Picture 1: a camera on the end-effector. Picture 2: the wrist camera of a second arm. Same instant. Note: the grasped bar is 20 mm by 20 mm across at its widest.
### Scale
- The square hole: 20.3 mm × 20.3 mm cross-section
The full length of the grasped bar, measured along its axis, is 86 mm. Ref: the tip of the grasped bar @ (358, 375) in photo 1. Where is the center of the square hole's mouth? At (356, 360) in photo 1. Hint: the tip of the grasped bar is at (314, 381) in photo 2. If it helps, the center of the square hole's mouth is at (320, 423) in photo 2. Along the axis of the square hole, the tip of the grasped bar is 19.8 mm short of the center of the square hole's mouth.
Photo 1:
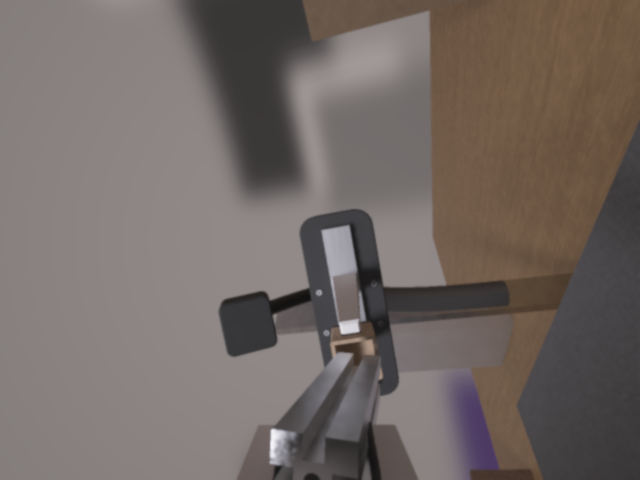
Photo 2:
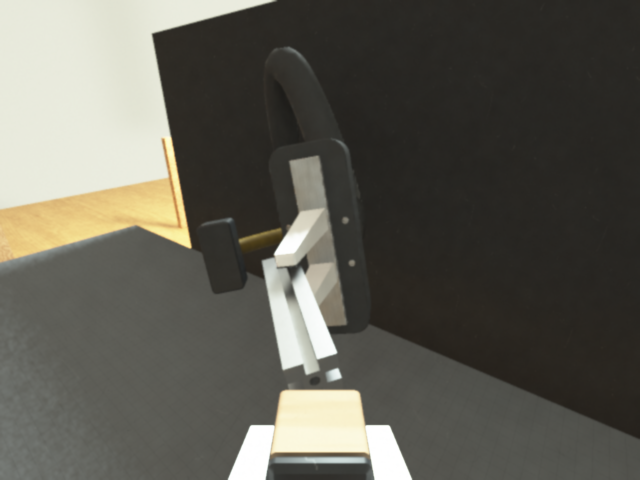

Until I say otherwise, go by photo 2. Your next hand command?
Swing the grasped bar's rear end 14.0 degrees to the right and 7.9 degrees away from the viewer, pivoting on its tip. Roll it 10.5 degrees anticlockwise, as seen from its rear end. Shift the grasped bar 2 mm to the right. Then guide it straight in.
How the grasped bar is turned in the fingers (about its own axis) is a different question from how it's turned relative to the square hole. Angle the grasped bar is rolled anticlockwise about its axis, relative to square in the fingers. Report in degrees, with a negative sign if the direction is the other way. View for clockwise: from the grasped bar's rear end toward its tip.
-2.5
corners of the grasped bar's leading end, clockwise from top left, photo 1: (338, 352), (380, 355), (379, 400), (337, 395)
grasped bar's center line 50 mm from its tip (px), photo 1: (340, 417)
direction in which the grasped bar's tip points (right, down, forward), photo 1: [0.23, 0.12, 0.97]
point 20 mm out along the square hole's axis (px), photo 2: (320, 380)
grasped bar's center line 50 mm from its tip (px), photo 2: (292, 304)
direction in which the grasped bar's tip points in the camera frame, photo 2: [0.24, 0.39, -0.89]
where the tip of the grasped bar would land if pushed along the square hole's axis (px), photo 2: (314, 423)
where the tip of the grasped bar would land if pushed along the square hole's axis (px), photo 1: (356, 357)
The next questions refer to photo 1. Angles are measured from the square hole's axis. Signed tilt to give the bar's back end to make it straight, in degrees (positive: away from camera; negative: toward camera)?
+13.6°
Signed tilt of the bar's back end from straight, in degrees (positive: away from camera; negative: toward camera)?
-13.6°
